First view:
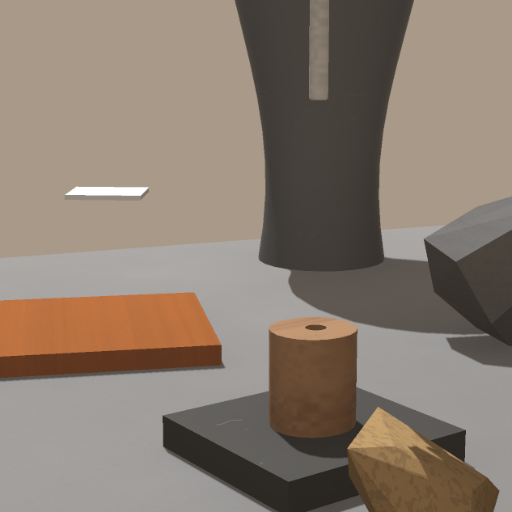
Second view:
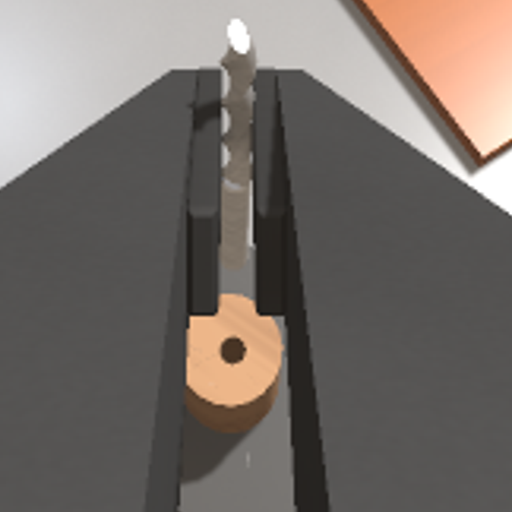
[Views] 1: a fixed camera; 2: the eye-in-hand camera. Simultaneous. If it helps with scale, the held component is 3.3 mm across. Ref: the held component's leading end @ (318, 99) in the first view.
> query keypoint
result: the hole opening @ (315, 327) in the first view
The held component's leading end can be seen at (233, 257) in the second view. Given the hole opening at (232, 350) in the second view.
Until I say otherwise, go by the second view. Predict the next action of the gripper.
It's lined up and straight, so push it straight in.
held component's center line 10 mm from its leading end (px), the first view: (319, 41)
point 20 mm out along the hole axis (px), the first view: (316, 217)
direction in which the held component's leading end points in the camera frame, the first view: [-0.02, 0.98, 0.18]
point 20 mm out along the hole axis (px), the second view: (232, 309)
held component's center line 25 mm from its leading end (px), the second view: (235, 178)
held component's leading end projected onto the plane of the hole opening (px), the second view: (234, 350)
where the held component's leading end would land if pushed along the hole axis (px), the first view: (316, 327)
